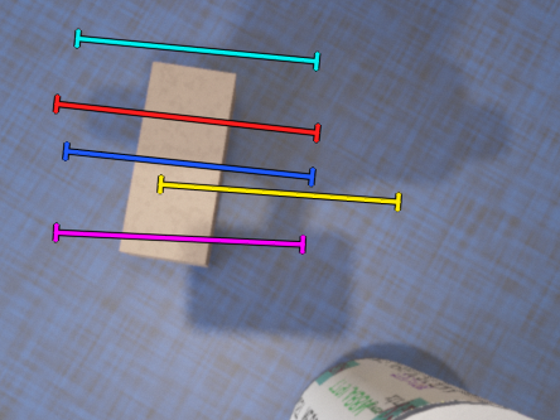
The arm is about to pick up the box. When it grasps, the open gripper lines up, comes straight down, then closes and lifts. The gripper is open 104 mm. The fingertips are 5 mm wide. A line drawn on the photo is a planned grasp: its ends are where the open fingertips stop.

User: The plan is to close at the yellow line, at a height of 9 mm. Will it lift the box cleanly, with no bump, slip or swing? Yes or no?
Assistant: No
